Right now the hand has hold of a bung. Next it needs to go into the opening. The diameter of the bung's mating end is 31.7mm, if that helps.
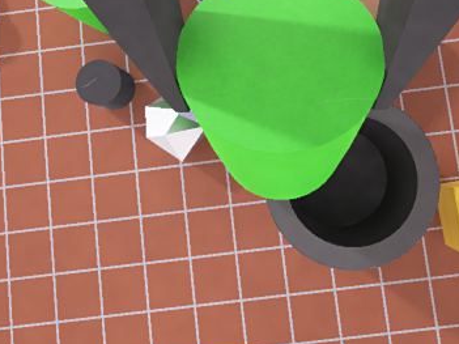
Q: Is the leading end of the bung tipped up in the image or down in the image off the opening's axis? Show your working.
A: Leading end at (281, 140)
30 mm back along its center line: (280, 83)
If it were straight, that would be at (276, 131)
The difference has a component of 48.3 px up in the image
At about 5.56 px/mm, that's 48.3 / 5.56 = 8.7 mm
Its tail end leans asin(8.7 / 30) = 17° that way, so its leading end points down in the image
So: Down

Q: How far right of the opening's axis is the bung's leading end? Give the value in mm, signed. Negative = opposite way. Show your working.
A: Leading end at (281, 140), opening at (351, 180)
Gap along the axis ≈ 5.6 mm
Pushed straight in, it lands at (281, 141)
Its miss has a component of 69.3 px left
Scale that way ≈ 4.05 px/mm
Offset = 69.3 / 4.05 = 17.1 mm
So: -17.1

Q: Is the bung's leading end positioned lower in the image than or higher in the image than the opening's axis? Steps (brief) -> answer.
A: Leading end at (281, 140), opening at (351, 180)
Gap along the axis ≈ 5.6 mm
Pushed straight in, it lands at (281, 141)
Its miss has a component of 38.7 px up in the image
Scale that way ≈ 4.07 px/mm
Offset = 38.7 / 4.07 = 9.5 mm
So: Higher

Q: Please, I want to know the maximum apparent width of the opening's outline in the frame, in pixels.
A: 133 px

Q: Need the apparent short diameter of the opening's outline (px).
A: 130 px

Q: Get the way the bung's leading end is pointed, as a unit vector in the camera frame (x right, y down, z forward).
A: [0.01, 0.40, 0.92]

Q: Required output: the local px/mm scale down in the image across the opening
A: 4.1
